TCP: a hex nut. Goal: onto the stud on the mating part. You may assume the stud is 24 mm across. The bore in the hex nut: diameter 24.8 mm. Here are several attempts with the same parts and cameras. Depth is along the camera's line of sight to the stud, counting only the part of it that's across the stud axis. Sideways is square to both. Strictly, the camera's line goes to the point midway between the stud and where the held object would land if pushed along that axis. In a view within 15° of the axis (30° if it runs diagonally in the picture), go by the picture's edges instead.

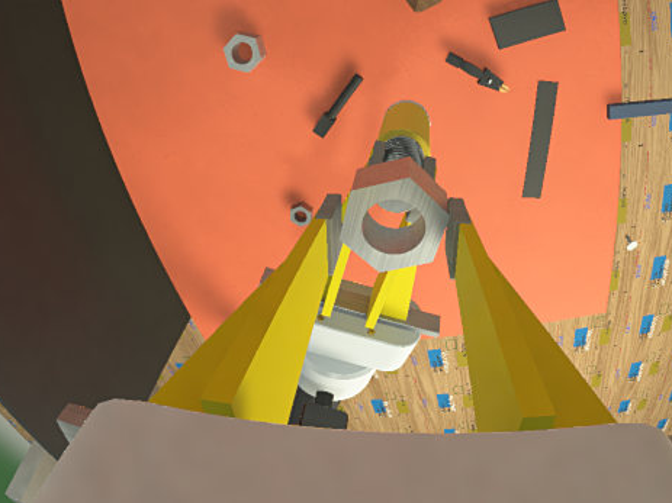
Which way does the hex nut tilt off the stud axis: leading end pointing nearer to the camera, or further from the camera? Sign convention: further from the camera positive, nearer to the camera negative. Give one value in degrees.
0
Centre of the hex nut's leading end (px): (395, 203)
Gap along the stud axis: 11 mm

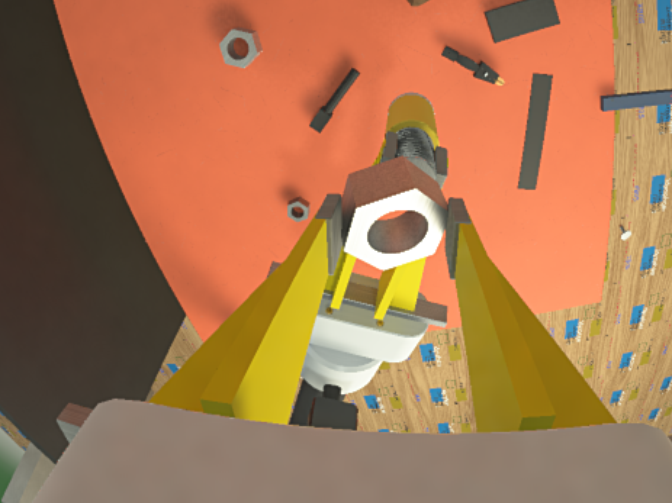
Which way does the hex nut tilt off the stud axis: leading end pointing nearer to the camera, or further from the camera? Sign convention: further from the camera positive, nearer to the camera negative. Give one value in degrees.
-14
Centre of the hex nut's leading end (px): (387, 198)
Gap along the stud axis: 17 mm

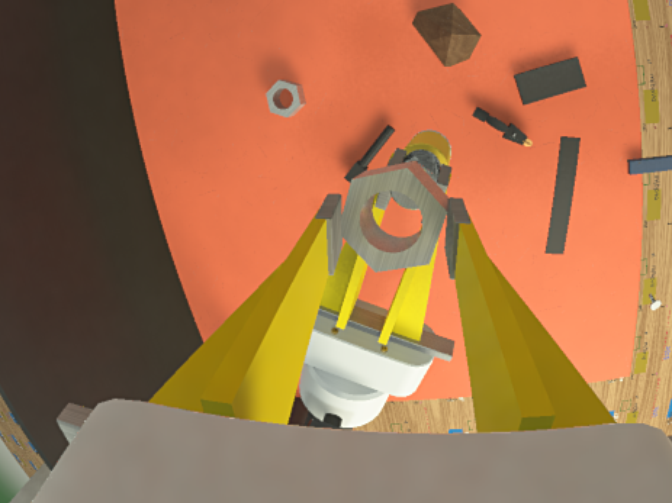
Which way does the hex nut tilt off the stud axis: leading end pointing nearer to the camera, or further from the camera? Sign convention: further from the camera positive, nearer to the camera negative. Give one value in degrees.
2
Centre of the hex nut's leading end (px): (400, 209)
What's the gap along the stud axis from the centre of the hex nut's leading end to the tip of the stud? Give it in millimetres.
Hard to tell at this size: about 21 to 43 mm. A closer look would help.

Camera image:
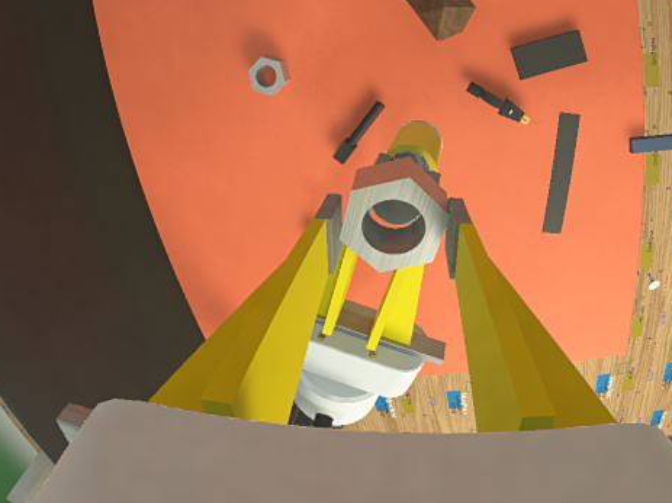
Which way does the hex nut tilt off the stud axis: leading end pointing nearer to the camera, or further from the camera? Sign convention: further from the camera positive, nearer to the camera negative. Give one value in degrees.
-3
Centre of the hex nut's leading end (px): (395, 203)
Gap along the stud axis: 6 mm

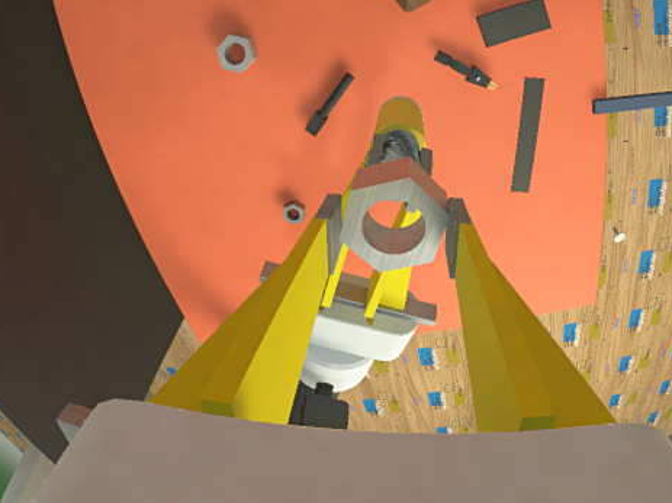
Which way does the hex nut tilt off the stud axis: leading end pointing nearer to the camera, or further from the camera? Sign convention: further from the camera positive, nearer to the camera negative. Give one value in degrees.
0
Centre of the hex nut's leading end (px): (395, 203)
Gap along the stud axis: 22 mm

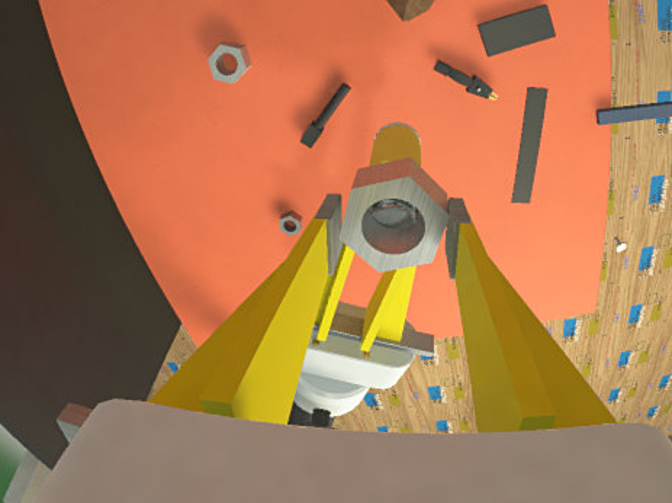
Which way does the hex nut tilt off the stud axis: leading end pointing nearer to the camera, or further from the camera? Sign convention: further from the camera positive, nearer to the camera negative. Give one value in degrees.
3
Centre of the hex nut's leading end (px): (395, 203)
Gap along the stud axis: 1 mm

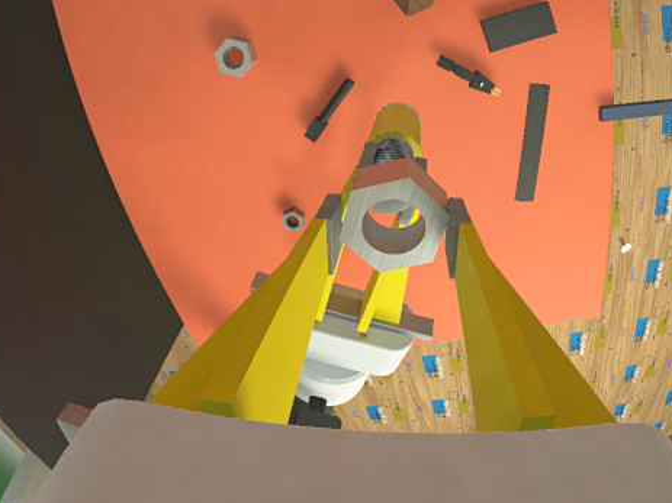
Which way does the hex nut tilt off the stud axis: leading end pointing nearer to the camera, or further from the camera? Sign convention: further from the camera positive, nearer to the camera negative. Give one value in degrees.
-1
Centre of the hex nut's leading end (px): (395, 203)
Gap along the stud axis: 9 mm

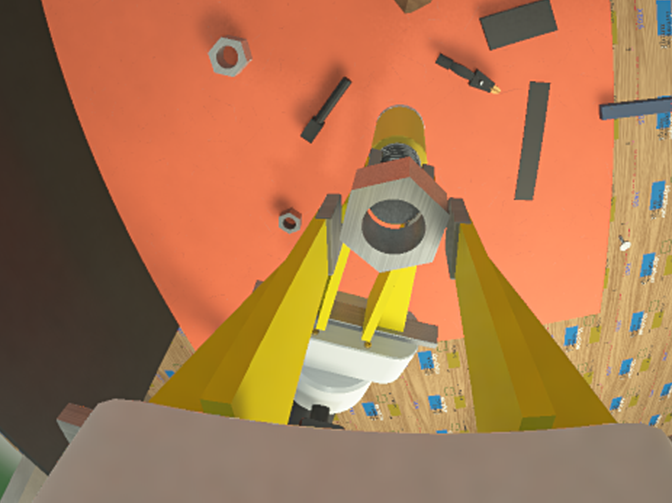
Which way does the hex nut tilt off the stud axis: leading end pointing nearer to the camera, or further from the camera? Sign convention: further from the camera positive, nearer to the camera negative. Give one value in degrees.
1
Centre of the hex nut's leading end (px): (395, 203)
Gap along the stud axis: 0 mm
